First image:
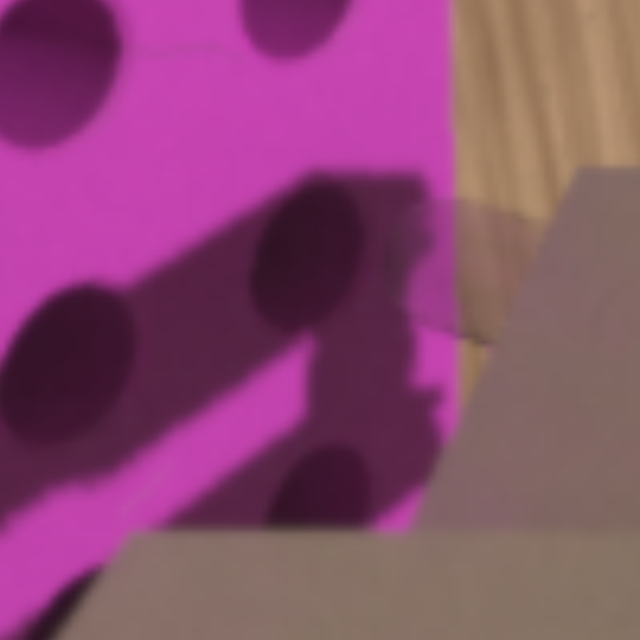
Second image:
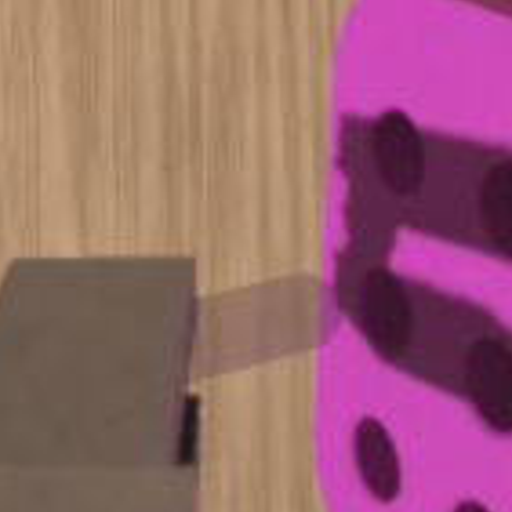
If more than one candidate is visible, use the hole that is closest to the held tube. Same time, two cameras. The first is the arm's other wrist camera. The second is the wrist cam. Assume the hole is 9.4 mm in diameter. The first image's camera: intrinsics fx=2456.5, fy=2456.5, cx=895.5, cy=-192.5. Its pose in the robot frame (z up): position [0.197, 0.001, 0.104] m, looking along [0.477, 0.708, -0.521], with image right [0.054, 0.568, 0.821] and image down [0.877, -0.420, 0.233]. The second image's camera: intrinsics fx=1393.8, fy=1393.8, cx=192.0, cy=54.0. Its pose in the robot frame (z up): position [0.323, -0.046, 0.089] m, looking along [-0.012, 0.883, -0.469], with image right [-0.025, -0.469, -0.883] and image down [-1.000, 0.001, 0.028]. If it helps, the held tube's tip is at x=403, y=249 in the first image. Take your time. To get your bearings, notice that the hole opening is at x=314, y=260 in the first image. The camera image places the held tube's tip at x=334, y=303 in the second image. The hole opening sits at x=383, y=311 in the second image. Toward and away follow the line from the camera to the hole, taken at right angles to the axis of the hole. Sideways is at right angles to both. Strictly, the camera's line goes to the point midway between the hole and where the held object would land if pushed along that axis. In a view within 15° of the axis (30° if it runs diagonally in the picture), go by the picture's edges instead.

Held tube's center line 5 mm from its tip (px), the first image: x=461, y=266
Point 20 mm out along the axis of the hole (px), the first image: x=554, y=350
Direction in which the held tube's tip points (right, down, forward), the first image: [-0.82, -0.12, 0.55]
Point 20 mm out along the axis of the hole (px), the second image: x=219, y=347
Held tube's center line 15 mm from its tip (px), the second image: x=213, y=335
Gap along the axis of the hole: 3.5 mm
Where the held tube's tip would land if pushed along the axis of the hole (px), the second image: x=361, y=297
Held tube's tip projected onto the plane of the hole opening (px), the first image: x=363, y=235
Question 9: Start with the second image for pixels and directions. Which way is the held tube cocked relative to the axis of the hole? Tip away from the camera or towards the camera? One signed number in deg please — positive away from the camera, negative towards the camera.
-1
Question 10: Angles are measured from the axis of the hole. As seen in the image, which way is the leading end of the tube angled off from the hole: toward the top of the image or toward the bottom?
top
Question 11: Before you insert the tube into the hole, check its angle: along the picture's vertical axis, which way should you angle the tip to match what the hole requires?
Down
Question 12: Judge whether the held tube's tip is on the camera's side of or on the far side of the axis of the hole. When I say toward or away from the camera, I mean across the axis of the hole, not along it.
Far side
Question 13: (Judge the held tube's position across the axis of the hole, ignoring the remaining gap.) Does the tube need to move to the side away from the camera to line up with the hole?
No
